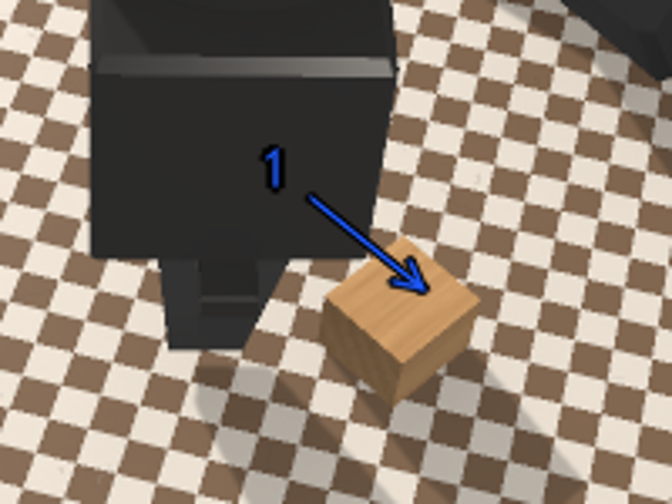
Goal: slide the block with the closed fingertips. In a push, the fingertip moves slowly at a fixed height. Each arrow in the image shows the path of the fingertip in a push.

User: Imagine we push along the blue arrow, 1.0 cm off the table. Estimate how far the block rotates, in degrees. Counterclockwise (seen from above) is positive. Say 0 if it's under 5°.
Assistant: -44
